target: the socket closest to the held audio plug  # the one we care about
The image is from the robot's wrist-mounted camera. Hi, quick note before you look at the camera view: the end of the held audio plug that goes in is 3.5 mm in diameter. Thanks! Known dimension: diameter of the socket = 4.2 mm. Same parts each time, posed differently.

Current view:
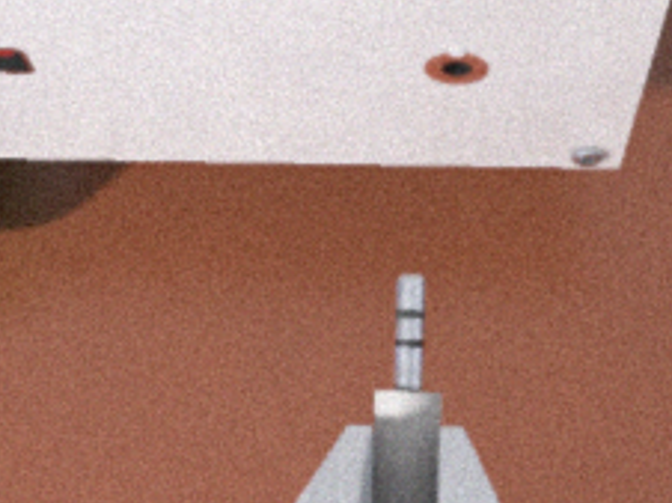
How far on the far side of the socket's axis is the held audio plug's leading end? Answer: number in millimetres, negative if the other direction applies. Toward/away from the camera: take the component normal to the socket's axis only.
-2.3
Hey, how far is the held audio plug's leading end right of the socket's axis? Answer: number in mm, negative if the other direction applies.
-5.2
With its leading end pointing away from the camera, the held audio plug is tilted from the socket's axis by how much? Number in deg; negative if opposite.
-16
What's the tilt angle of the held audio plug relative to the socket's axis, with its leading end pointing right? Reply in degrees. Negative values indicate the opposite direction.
1
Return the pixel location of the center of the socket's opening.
(456,68)
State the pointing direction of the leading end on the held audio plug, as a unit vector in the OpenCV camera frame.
[0.03, -0.99, 0.10]
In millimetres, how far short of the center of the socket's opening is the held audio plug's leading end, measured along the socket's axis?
30.1 mm

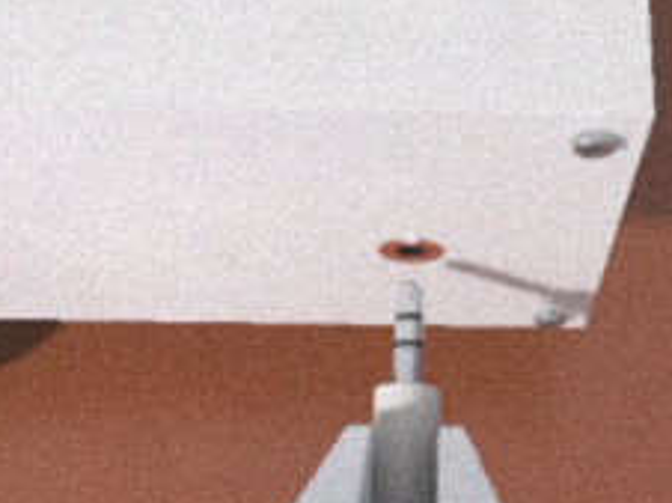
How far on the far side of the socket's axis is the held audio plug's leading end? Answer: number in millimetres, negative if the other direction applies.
0.0
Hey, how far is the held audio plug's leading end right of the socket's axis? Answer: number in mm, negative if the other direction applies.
0.0
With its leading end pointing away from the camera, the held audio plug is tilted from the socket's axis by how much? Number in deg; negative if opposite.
0
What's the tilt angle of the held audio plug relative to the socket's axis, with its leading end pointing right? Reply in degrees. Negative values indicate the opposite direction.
0
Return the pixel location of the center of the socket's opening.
(411,250)
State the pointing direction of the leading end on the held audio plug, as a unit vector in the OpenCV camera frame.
[0.01, -0.93, 0.37]
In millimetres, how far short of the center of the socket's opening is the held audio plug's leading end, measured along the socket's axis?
4.6 mm

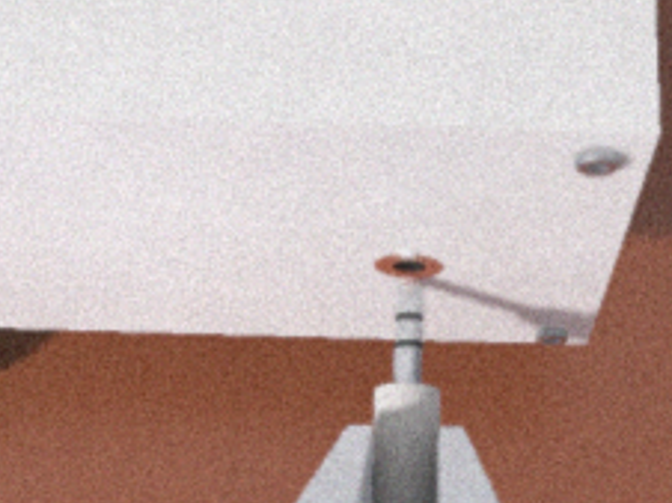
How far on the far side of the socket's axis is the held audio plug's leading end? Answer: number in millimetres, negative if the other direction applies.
3.7
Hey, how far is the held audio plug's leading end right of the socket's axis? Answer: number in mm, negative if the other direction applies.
0.3
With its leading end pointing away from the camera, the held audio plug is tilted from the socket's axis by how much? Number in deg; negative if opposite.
0
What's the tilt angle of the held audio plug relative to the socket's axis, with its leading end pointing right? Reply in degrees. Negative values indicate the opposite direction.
-1
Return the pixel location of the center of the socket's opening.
(408,266)
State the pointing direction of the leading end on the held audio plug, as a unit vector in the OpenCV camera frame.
[0.01, -0.93, 0.37]
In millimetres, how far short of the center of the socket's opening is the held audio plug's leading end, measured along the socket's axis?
1.1 mm

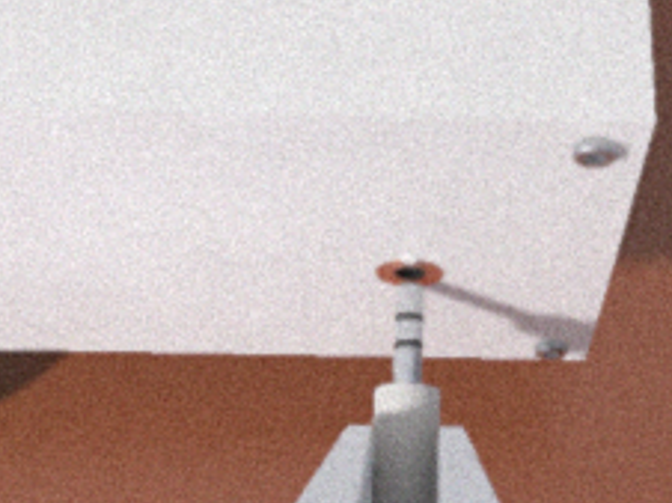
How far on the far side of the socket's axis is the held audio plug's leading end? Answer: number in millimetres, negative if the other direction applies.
1.3
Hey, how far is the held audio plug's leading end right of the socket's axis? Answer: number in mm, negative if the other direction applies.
0.1
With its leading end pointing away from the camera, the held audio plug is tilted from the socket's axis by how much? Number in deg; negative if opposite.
-3
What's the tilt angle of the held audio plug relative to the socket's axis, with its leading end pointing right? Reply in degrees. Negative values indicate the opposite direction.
0
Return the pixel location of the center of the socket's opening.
(409,273)
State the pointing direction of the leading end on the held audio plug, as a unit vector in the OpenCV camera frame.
[0.01, -0.93, 0.37]
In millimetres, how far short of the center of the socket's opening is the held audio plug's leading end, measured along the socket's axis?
1.0 mm
